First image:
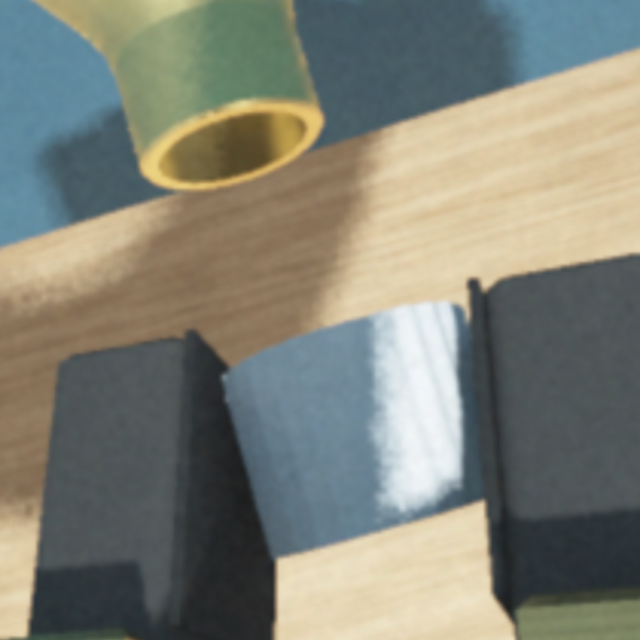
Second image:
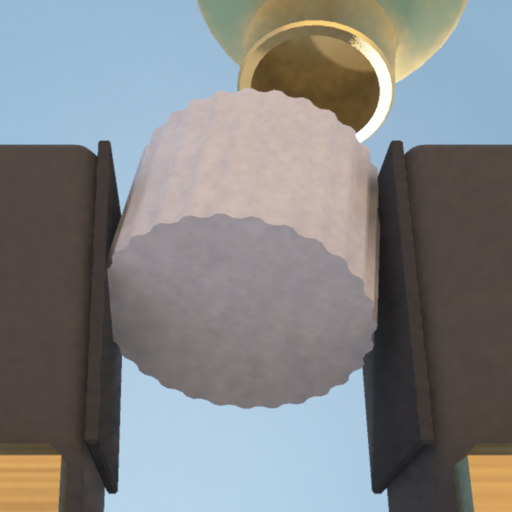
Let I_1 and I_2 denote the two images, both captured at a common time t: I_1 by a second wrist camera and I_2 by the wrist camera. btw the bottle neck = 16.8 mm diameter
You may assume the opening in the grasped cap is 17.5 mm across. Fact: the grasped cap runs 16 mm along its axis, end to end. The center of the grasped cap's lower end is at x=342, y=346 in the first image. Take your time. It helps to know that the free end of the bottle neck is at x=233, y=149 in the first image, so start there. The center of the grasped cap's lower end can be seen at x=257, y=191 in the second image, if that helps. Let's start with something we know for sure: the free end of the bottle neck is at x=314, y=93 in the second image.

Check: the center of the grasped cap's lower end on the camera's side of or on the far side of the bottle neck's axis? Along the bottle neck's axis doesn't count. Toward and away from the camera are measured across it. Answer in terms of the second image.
Camera's side
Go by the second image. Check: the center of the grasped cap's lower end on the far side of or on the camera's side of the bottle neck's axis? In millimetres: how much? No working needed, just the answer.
Camera's side, 1.6 mm
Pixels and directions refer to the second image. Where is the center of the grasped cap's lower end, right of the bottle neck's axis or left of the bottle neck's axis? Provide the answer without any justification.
Left
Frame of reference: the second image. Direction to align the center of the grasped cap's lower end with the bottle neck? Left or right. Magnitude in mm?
Right, 4.1 mm
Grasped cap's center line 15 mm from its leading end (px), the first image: x=391, y=511
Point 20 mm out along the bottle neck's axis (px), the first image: x=295, y=362
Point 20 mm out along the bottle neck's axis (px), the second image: x=299, y=213
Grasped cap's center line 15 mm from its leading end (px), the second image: x=236, y=310
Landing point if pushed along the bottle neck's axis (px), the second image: x=278, y=74
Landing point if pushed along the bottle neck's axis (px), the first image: x=280, y=138
